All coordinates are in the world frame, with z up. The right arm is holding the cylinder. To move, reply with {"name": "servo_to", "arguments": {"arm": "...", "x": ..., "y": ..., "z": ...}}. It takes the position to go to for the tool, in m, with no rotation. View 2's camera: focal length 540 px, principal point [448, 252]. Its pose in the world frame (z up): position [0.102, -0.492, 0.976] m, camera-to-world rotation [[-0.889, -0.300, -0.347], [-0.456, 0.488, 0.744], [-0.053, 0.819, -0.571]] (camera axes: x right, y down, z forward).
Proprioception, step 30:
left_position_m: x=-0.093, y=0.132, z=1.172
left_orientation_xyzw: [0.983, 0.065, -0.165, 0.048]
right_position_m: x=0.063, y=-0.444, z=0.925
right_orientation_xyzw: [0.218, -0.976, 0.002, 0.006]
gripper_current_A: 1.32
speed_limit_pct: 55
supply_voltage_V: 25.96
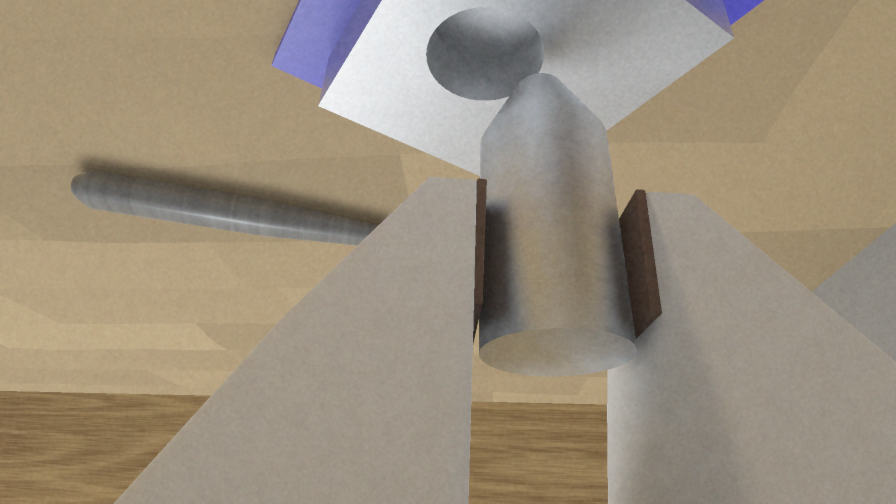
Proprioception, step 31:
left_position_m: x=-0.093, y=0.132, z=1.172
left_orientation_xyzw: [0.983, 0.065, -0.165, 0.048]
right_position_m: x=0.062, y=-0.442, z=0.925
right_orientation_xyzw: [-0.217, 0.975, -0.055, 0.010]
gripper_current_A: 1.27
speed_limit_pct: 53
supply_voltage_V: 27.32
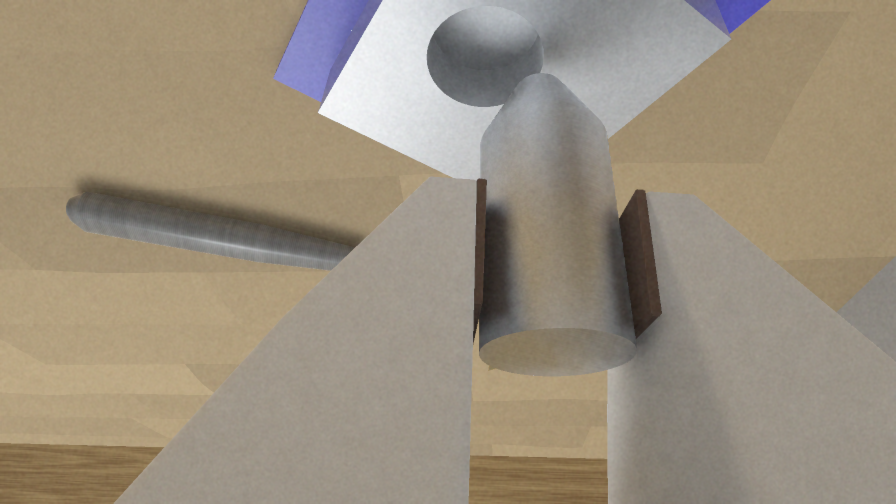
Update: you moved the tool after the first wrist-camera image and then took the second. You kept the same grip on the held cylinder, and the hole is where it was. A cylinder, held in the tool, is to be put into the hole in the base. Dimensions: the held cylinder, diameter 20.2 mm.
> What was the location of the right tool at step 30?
x=0.063, y=-0.444, z=0.925
